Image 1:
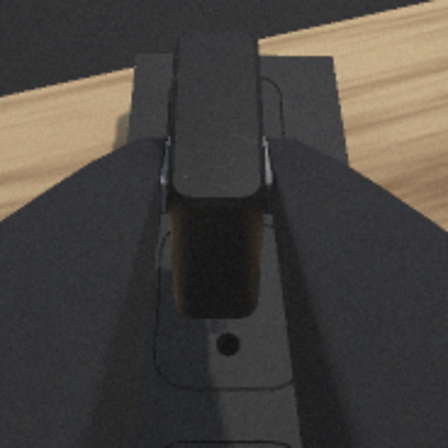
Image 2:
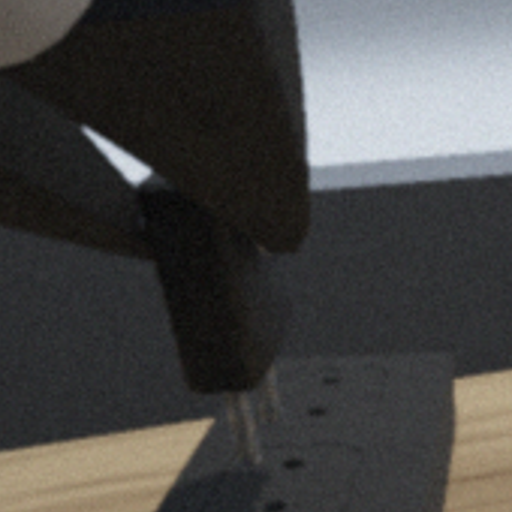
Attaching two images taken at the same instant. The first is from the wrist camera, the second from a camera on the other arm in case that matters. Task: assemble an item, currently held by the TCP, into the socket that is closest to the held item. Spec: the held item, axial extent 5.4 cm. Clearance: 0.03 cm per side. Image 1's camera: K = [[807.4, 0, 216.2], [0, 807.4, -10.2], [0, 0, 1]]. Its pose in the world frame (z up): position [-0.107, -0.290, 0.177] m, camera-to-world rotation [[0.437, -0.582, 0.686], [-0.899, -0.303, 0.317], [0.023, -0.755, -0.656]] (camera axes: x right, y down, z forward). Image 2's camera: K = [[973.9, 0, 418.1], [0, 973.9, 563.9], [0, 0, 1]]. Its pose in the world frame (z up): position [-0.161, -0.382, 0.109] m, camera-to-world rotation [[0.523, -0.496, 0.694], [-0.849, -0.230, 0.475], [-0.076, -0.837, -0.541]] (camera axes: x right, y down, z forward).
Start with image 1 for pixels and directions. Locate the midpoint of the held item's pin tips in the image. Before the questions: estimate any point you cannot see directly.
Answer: [216, 278]
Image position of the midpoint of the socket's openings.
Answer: [227, 300]
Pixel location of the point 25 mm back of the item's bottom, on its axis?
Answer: [216, 209]
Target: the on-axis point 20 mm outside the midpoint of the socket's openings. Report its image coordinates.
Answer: [230, 248]
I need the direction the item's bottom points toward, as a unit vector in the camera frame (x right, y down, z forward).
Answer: [0.00, 0.74, 0.68]
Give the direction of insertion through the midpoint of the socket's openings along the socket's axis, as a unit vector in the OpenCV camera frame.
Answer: [-0.02, 0.75, 0.66]
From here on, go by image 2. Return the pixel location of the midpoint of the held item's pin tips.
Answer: [262, 439]
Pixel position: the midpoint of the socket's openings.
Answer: [283, 484]
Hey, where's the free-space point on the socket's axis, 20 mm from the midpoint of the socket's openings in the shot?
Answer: [268, 395]
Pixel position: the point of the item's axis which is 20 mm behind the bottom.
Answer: [242, 346]
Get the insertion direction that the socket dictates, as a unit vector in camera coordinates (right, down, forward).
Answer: [0.08, 0.84, 0.54]
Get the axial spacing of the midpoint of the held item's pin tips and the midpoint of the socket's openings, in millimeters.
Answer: 11
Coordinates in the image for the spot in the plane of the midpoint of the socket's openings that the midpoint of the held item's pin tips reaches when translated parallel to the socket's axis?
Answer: [270, 487]
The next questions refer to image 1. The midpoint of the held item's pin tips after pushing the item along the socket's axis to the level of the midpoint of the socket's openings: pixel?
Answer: [215, 305]
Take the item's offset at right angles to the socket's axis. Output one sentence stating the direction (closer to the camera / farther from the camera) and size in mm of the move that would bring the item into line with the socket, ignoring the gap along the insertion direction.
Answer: Move it 1 mm farther from the camera.
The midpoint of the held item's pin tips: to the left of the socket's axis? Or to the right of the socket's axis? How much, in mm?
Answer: 2 mm left
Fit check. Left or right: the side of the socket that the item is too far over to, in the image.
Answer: Left
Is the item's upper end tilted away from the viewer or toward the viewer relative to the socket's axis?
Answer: toward
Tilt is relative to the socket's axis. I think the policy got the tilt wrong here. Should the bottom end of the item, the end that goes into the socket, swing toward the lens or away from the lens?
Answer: toward
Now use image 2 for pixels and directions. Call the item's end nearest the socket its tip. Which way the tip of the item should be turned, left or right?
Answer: It should be turned to the left.
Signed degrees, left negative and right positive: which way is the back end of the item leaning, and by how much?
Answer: -2°
